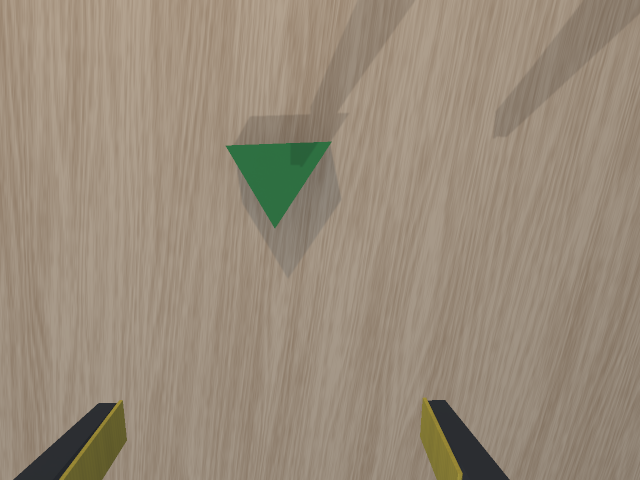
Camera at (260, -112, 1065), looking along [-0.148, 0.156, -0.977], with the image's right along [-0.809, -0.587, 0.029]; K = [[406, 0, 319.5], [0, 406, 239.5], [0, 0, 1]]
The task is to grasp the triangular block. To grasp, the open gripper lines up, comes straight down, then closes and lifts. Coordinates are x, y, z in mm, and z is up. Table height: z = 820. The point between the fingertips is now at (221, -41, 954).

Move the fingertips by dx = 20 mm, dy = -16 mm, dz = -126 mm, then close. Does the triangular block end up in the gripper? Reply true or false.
false

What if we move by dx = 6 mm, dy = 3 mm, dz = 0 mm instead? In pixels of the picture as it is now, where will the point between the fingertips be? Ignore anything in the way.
(254, 414)

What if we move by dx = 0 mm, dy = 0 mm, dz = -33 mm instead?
(281, 364)

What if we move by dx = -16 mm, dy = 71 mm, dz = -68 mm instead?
(231, 450)
